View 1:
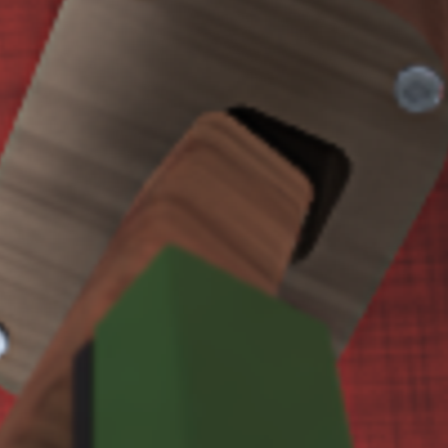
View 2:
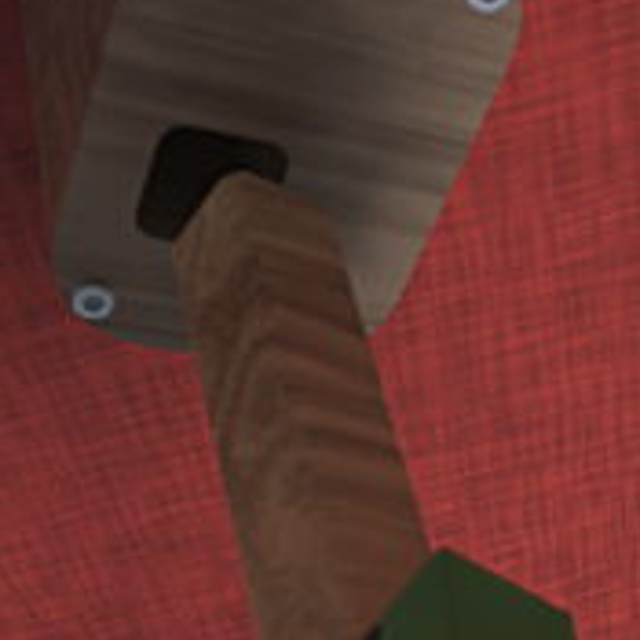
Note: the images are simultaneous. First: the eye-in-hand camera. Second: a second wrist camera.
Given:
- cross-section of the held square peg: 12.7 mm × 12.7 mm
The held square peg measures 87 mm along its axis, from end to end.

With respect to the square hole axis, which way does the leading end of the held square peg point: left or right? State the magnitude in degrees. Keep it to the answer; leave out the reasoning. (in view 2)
Left, 1.1°

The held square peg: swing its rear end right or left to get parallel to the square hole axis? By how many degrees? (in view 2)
Left, 1.1°

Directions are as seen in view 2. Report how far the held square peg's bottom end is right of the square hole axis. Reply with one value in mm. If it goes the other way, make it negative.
2.9

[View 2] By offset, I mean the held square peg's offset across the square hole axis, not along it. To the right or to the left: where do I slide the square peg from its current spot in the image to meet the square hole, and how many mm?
To the left, 2.9 mm

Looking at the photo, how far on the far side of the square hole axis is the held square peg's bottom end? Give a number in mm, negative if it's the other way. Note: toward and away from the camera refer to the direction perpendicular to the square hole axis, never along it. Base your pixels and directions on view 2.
1.7

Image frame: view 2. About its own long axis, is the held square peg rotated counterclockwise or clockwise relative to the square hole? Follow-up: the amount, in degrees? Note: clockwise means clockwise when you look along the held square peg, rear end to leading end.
Clockwise, 13.8°

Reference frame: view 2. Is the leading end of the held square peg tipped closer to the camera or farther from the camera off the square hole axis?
Closer

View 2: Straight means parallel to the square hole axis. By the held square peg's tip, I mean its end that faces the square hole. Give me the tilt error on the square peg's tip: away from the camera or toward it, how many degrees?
Toward the camera, 5.4°

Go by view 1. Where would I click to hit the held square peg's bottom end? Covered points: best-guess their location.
(224, 196)

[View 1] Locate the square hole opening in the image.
(264, 186)

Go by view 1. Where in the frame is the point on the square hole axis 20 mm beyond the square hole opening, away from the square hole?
(237, 284)

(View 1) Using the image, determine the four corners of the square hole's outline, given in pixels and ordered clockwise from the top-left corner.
(227, 96), (361, 156), (301, 272), (172, 215)

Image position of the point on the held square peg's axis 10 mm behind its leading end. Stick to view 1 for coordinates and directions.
(205, 235)

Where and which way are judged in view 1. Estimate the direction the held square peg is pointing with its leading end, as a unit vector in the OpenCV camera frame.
[0.22, -0.43, 0.88]

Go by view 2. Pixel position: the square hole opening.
(211, 191)

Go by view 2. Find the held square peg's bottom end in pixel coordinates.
(251, 235)

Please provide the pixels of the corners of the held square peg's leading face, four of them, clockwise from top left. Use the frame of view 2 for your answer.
(230, 166), (339, 210), (270, 297), (163, 260)

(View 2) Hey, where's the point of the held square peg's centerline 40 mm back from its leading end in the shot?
(335, 558)

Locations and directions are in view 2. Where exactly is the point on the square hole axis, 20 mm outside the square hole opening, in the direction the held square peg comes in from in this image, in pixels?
(240, 324)

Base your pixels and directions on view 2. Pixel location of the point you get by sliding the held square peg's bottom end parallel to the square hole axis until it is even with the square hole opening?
(243, 199)

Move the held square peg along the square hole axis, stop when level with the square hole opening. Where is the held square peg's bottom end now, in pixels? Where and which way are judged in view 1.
(232, 170)

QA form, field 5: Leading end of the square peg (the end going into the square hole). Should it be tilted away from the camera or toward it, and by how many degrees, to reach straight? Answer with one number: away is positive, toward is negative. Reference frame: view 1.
-4.7°

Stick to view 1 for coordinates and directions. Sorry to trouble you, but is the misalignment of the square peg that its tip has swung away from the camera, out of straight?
Yes
